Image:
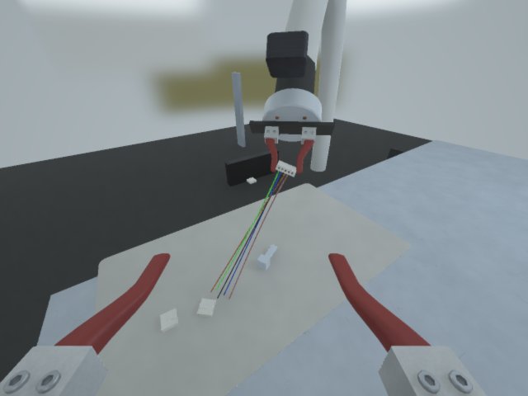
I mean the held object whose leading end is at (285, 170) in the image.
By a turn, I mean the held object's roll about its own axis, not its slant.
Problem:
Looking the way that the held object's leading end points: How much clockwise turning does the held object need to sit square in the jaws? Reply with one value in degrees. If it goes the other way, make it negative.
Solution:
19
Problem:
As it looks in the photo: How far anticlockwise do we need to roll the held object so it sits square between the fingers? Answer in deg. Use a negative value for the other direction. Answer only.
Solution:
19
